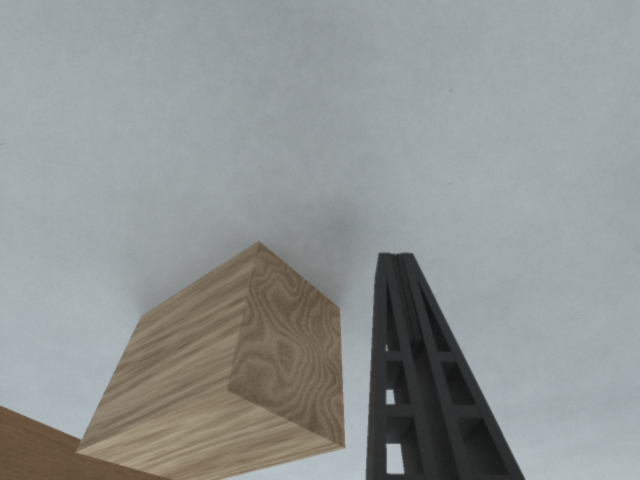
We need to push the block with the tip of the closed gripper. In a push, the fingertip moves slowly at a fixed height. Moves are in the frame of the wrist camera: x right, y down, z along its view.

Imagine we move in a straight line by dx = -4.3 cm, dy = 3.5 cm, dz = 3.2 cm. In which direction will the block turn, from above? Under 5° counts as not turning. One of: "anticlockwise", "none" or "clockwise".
none

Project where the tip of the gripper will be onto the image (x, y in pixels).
[252, 359]

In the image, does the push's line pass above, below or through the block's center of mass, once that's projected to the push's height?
Through it

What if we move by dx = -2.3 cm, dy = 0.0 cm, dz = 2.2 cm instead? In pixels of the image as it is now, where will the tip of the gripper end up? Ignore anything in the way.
[308, 260]

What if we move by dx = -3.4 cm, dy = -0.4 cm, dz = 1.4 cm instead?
[269, 248]

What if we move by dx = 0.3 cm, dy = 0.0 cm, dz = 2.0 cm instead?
[389, 260]

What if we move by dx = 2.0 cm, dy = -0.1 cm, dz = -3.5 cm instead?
[563, 274]

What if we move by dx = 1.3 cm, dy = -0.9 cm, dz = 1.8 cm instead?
[420, 233]

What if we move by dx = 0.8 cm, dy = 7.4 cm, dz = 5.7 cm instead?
[384, 429]

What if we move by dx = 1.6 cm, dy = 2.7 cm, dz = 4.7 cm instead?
[407, 325]
